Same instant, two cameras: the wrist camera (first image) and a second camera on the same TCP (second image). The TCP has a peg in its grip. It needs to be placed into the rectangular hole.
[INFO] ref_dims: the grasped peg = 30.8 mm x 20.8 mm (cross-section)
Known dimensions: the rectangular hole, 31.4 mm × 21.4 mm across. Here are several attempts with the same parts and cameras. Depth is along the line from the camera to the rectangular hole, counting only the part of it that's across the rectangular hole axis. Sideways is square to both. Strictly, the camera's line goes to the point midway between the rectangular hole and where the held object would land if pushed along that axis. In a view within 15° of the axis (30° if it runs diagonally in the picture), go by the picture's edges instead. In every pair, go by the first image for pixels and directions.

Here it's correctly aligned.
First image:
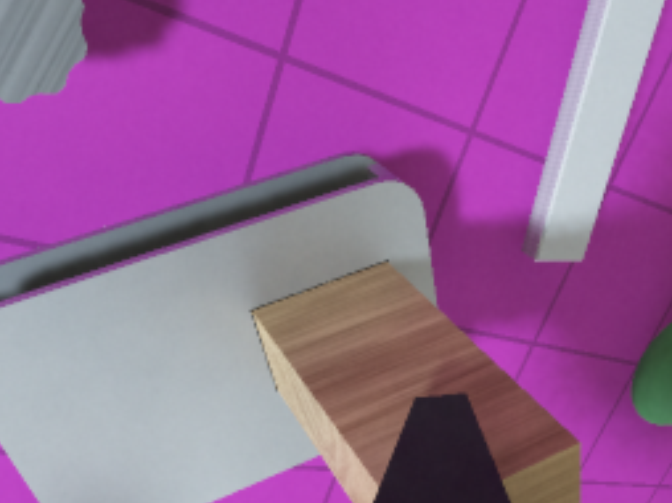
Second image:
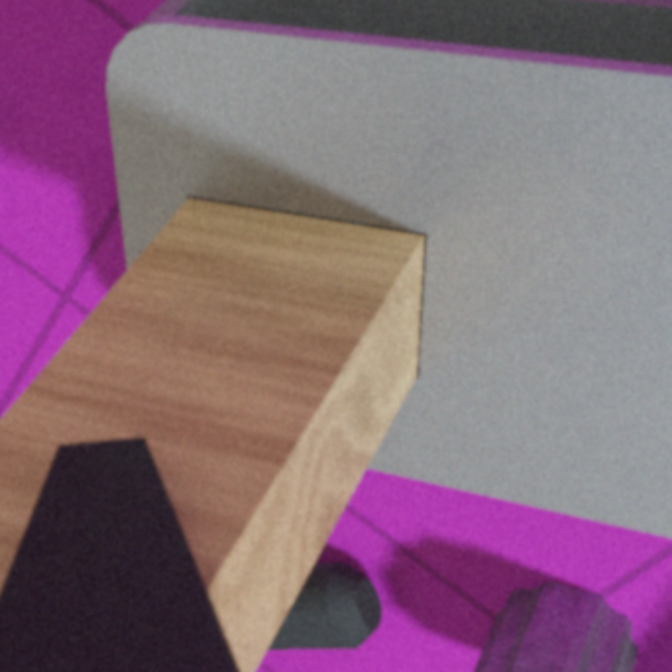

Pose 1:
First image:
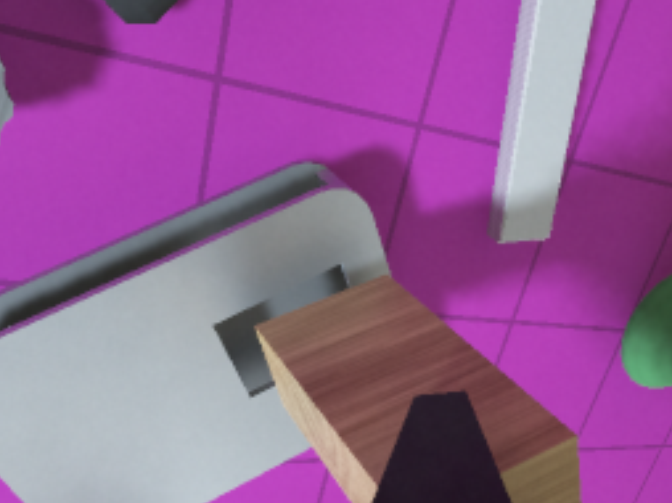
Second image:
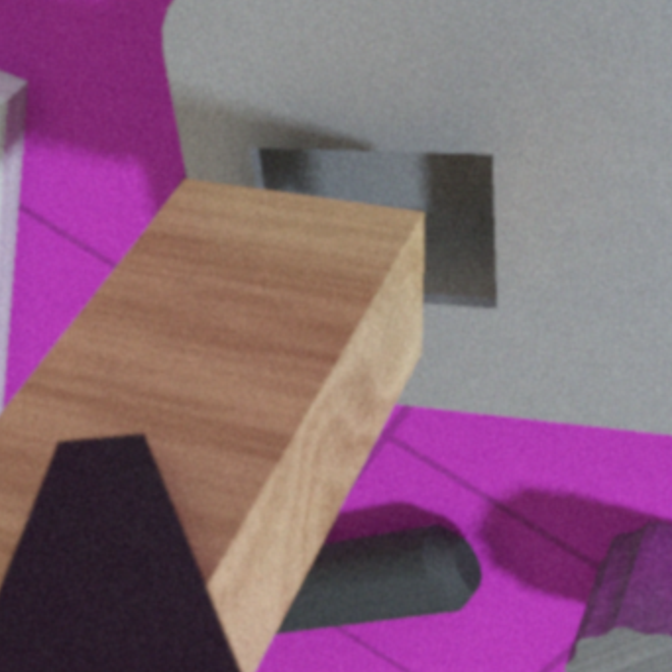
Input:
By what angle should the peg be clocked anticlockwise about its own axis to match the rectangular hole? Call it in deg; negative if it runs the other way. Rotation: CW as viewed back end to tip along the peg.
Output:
5

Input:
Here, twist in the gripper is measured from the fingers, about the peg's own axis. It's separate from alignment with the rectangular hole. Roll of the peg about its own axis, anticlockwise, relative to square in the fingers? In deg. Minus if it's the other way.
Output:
1
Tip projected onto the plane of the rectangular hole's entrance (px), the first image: [318, 320]
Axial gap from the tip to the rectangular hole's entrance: 9.8 mm

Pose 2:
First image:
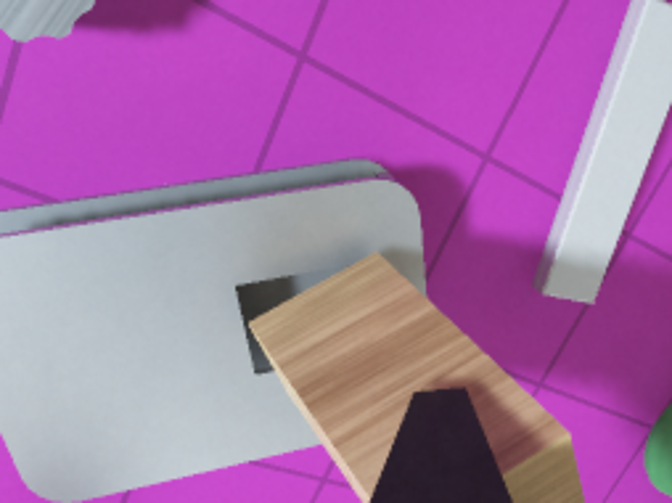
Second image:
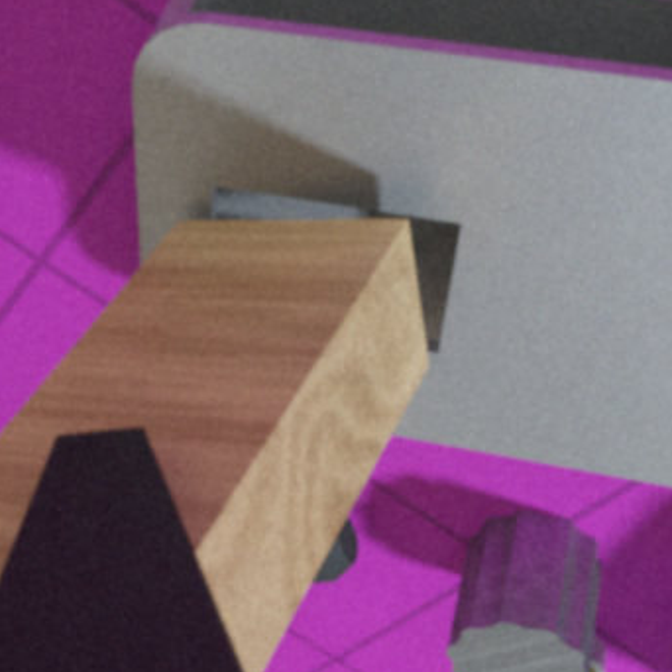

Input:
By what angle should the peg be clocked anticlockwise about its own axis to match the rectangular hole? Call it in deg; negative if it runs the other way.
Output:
-16

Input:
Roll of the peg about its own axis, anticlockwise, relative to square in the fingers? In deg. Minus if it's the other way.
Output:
10
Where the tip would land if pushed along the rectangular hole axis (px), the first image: [326, 316]
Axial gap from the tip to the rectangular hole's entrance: 4.8 mm

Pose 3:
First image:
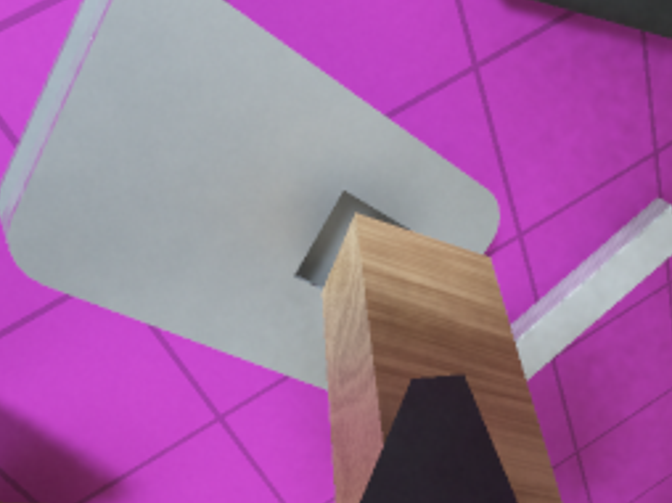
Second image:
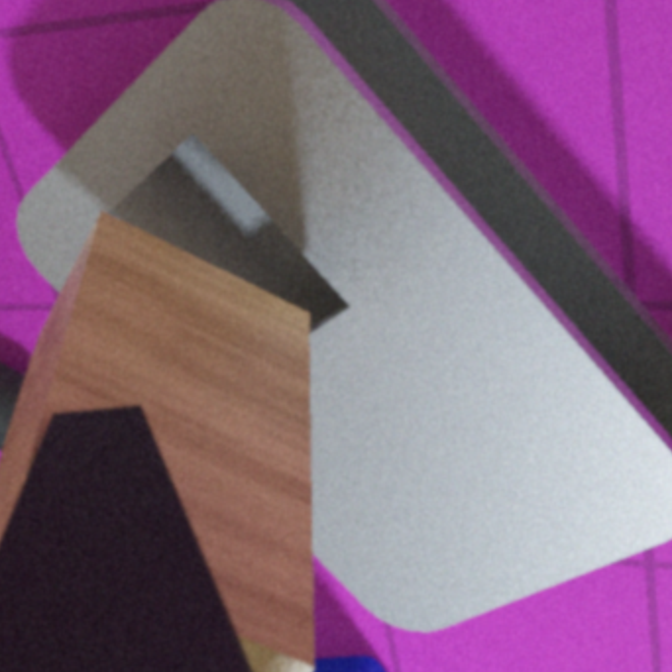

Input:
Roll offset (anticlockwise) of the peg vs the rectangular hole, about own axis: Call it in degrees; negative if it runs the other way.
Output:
16

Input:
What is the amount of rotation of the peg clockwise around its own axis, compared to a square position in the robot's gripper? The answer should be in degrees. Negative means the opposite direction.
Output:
31
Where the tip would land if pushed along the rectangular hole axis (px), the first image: [380, 250]
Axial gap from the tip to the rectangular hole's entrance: 13.2 mm
